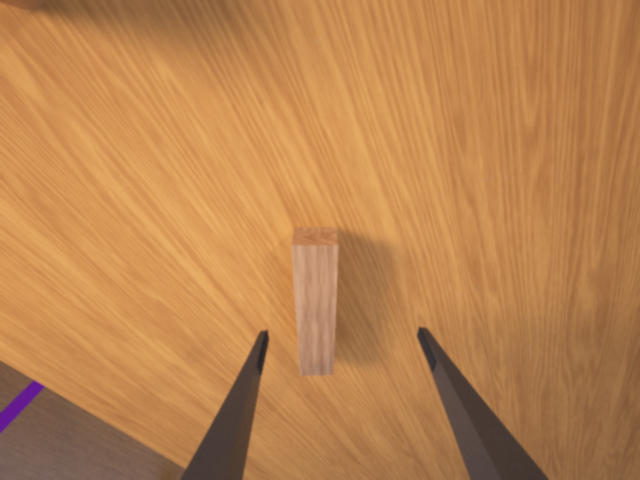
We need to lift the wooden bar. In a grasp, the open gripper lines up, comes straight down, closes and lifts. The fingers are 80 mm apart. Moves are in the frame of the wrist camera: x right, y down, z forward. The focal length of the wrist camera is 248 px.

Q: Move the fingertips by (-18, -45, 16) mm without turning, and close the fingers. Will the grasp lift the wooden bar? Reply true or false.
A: true

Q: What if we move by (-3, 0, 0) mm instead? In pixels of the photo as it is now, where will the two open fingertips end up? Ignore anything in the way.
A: (262, 334) and (411, 331)
